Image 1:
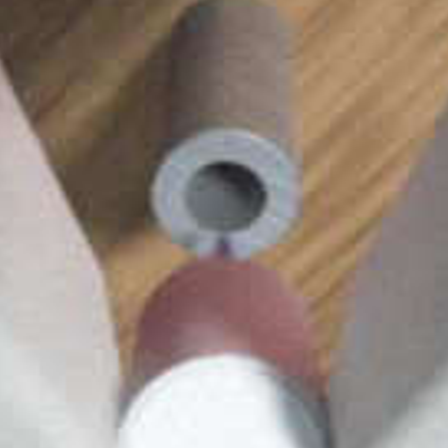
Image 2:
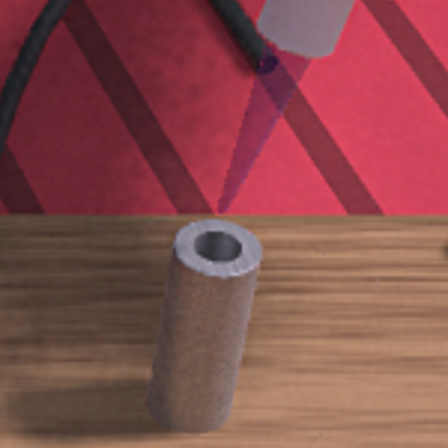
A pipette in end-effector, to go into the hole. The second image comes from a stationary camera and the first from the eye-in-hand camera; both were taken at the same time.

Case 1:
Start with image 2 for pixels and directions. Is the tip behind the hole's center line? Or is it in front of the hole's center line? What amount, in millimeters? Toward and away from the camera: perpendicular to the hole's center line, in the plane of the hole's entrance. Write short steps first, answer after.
Image 2: tip at (221, 211), hole at (217, 246)
Image 1: tip at (221, 243), hole at (224, 197)
Let g be the gap along the axis, d the offset away from image 2's camera, and s the offset to the right in image 2
s ≈ -0.6 mm
In image 2 it looks 8.2 mm out along the axis: 0.77 g + 0.64 d = 8.2
In image 1 it looks 6.1 mm out along the axis: 0.49 g - 0.7 d - 0.52 s = 6.1
Solving: g = 11.1 mm, d = -0.5 mm
Answer: in front, 0.5 mm
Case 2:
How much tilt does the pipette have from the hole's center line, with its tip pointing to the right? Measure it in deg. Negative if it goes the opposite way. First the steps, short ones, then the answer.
Tip at (221, 211)
50 mm back along its center line: (301, 20)
If it were straight, that would be at (253, 36)
The difference has a component of 45.0 px to the right
At about 4.61 px/mm, that's 45.0 / 4.61 = 9.8 mm
Its tail end leans asin(9.8 / 50) = 11° that way, so its tip points to the left
Answer: -11
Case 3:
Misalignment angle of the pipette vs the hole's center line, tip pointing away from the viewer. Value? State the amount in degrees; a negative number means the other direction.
-15
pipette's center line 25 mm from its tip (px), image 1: (222, 290)
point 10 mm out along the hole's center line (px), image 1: (223, 234)
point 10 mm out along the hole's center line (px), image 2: (223, 214)
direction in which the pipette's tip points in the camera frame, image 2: [-0.24, 0.80, 0.54]
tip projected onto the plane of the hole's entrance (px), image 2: (214, 247)
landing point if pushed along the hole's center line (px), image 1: (223, 202)
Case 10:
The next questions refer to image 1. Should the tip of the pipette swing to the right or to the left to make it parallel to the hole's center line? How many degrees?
right, 1°
